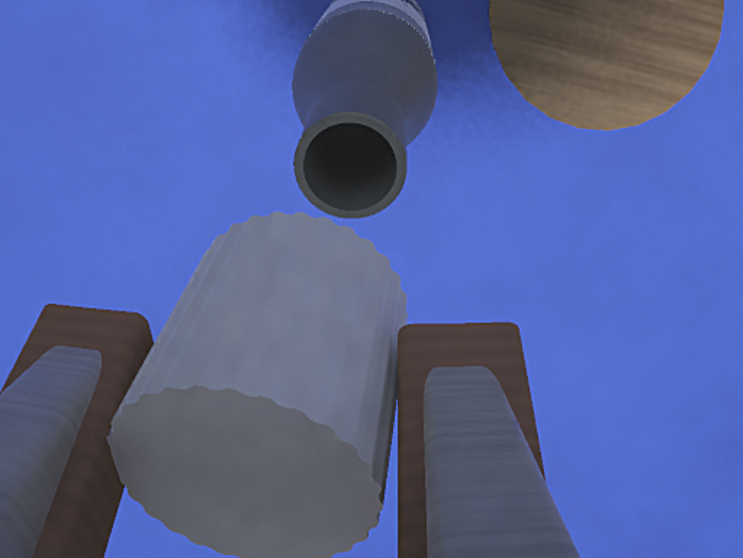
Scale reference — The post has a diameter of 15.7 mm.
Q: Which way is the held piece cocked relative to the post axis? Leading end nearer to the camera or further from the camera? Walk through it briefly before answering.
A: Leading end at (300,303)
20 mm back along its center line: (255,440)
If it were straight, that would be at (272,420)
The difference has a component of 25.0 px further from the camera
At about 8.83 px/mm, that's 25.0 / 8.83 = 2.8 mm
Its rear end leans asin(2.8 / 20) = 8° that way, so its leading end points nearer to the camera
=> Nearer
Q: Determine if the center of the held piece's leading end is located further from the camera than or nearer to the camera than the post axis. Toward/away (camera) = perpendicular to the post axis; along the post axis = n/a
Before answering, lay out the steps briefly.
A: Leading end at (300,303), post at (349,167)
Gap along the axis ≈ 28.6 mm
Pushed straight on, it lands at (324,201)
Its miss has a component of 38.3 px further from the camera
Scale that way ≈ 6.73 px/mm
Offset = 38.3 / 6.73 = 5.7 mm
=> Further
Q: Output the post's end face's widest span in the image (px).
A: 114
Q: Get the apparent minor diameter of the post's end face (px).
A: 106
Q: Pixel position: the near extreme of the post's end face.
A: (361,113)
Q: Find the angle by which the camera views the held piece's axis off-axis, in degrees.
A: 39
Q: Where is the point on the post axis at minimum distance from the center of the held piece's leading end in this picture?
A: (333,261)
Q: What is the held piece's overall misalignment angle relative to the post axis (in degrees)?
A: 9
